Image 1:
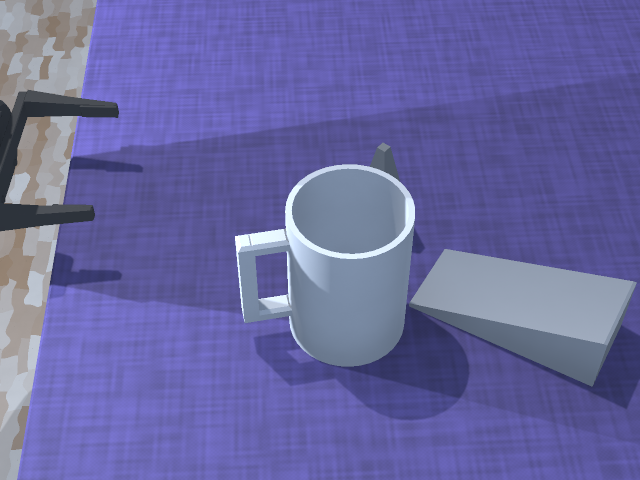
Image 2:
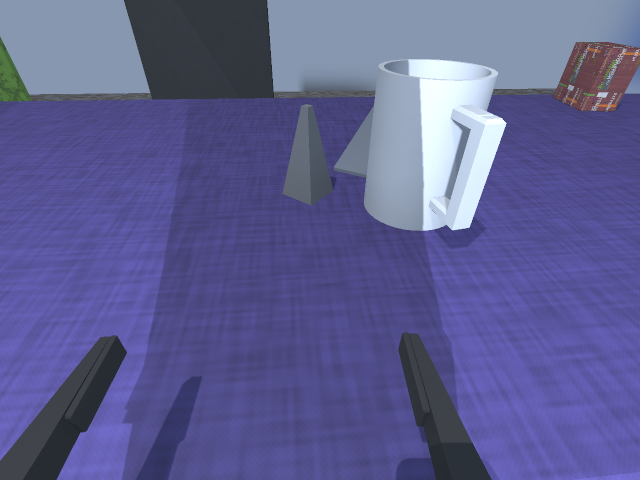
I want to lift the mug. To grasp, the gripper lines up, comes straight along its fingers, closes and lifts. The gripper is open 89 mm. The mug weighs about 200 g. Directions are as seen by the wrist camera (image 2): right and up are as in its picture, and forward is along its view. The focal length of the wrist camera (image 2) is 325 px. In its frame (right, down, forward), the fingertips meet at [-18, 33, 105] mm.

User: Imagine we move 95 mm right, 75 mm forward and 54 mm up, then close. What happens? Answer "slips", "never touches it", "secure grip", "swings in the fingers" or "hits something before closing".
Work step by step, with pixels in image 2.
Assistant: Open fingertips: [378, 202] and [537, 202]
Their height above the table: 41 mm
Way in: clear.
Between the pads: nothing. They close 3 mm short of it.
Answer: never touches it
